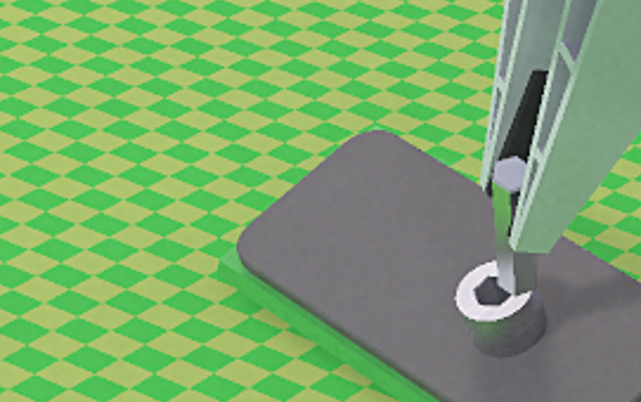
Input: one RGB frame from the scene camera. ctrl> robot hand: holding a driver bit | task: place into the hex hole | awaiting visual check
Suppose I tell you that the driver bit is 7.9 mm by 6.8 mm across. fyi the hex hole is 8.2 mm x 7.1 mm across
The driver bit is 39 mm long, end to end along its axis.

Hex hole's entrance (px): [494, 290]
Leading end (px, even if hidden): [518, 279]
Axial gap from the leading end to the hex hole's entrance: 4 mm
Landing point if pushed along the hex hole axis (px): [523, 292]
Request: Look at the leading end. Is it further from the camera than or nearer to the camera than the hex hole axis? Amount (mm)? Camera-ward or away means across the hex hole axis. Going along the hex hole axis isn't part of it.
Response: Nearer, 3 mm
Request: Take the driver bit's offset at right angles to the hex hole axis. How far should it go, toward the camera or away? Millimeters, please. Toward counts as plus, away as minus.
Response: -3 mm
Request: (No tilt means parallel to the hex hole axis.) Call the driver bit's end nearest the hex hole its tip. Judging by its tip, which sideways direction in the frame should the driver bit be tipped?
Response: Right
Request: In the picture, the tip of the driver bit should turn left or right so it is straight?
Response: right
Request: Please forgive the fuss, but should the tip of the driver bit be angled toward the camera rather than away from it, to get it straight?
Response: Yes
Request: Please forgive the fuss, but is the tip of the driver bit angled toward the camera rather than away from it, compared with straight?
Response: No
